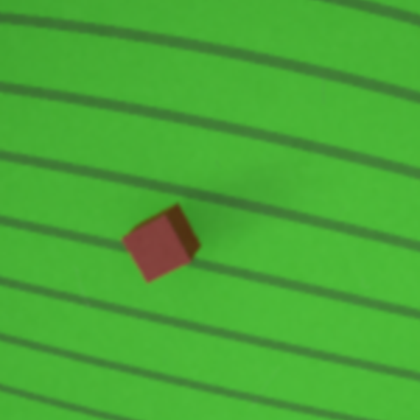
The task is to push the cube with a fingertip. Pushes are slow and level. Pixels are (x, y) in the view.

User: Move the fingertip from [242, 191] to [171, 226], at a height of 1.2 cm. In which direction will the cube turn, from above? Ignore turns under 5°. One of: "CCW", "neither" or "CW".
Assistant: CCW
